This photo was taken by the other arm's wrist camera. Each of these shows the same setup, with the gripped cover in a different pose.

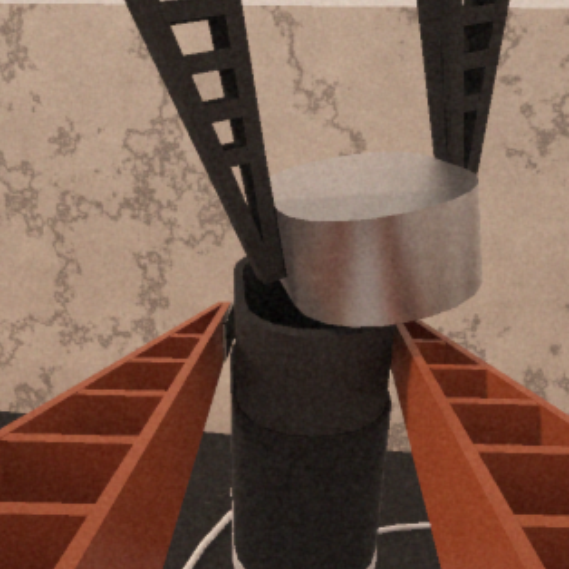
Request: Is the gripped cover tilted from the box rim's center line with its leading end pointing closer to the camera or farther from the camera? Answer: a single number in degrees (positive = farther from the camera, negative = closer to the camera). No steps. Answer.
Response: +1
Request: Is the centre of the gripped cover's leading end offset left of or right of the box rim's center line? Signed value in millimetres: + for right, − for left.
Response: +14.1
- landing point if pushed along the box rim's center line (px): [368, 286]
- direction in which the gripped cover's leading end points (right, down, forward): [0.15, 0.91, 0.38]

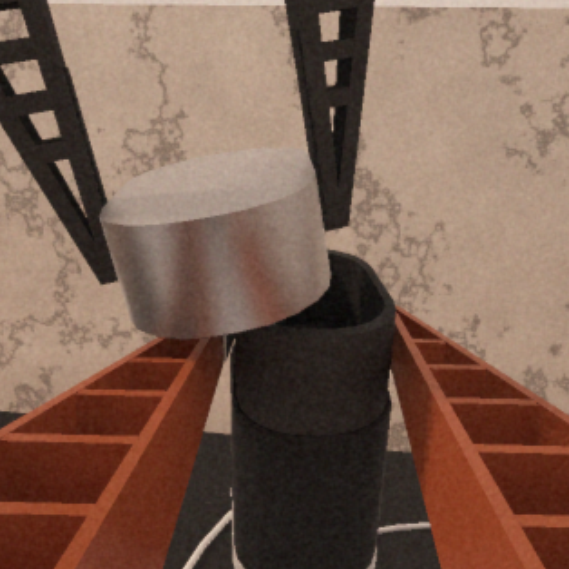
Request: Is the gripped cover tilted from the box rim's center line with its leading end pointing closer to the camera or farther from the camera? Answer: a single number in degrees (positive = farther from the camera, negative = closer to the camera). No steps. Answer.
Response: 0
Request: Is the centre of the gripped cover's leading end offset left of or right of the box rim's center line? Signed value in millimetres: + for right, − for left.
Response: -17.6
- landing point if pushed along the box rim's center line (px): [234, 296]
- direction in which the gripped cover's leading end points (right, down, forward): [0.15, 0.91, 0.38]

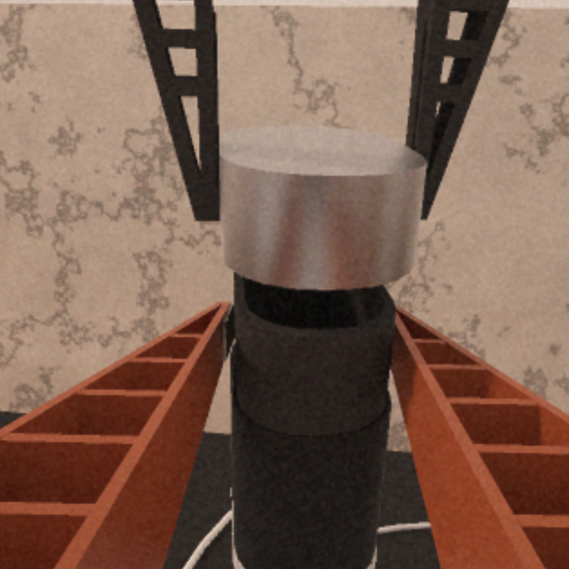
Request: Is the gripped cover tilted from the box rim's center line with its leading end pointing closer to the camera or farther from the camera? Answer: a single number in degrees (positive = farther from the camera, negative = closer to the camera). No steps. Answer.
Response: 0
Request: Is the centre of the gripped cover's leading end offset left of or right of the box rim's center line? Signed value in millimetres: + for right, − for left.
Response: 0.0
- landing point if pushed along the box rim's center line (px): [309, 284]
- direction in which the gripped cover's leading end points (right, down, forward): [-0.03, 0.93, 0.38]

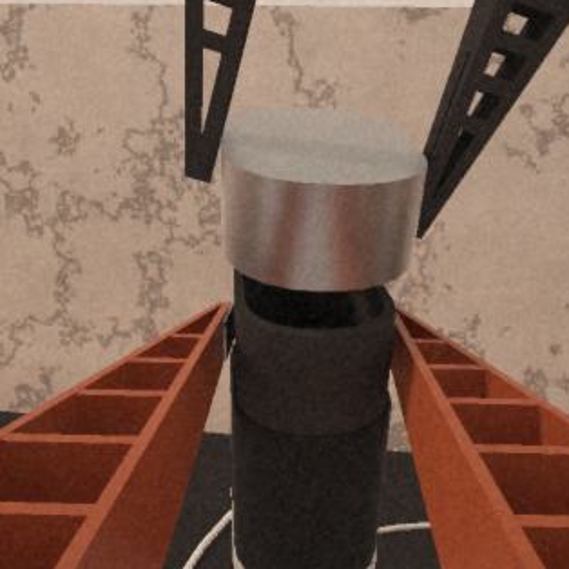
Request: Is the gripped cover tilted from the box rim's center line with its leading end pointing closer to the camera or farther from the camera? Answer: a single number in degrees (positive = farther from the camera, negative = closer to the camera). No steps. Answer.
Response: +6
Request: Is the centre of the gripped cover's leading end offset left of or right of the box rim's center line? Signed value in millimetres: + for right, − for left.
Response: -0.2
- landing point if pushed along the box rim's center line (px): [308, 280]
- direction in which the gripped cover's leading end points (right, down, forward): [-0.06, 0.88, 0.48]
